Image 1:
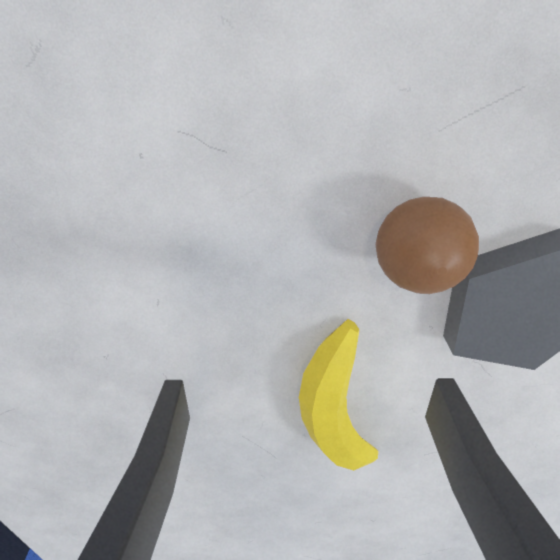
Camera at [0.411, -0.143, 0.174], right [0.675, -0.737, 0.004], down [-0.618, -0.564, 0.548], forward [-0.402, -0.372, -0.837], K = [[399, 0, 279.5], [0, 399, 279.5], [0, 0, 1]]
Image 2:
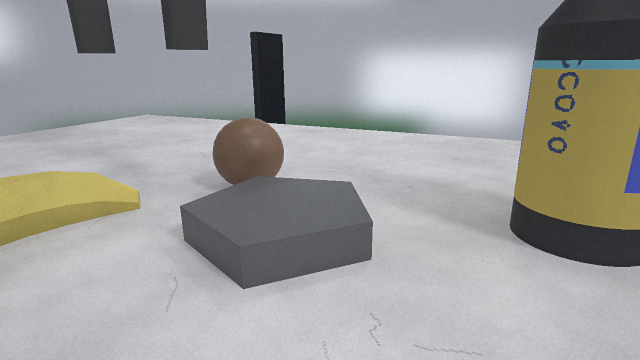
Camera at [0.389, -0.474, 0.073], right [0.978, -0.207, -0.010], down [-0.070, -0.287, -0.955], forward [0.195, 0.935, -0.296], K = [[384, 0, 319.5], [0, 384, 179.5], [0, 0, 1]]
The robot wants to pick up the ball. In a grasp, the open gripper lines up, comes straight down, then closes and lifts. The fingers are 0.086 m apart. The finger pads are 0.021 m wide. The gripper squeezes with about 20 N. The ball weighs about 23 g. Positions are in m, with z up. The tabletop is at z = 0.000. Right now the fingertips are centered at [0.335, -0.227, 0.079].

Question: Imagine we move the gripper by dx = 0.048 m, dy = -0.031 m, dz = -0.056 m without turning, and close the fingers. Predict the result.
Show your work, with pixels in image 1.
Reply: Open fingertips: [328, 278] and [518, 278]
Their height above the table: 0.023 m
Way in: clear.
The fingers overlap it by 0.018 m from their tips.
Width at the pads: 0.038 m
Once gripped, the pads press on it about 20° from head-on.
Weight: about 23 g
Center of mass: [425, 245], 0.013 m horizontally from the middle of where it's gripped
The pads can hold that.
Answer: It's held firmly, and lifts cleanly.

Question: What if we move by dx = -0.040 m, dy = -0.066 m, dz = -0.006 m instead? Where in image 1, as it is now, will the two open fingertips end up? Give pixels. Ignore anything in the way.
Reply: [255, 495] and [439, 494]

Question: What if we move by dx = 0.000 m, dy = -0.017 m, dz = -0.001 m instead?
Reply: [224, 417] and [455, 416]

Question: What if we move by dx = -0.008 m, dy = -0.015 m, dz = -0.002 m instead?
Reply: [207, 424] and [433, 423]
